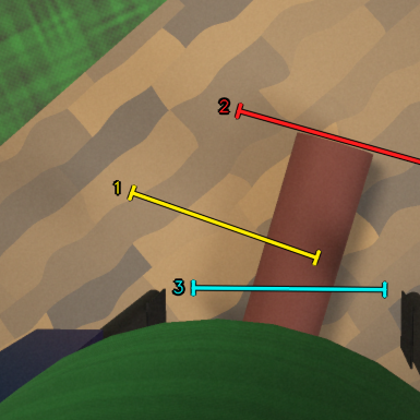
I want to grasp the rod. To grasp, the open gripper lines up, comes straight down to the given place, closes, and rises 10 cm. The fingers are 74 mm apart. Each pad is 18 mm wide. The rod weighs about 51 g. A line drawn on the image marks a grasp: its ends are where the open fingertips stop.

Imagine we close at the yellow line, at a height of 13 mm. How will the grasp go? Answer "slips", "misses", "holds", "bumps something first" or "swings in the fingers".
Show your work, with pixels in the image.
Open fingertips: (131, 192) and (316, 257)
Way in: a finger hits the rod at (309, 290).
Answer: bumps something first
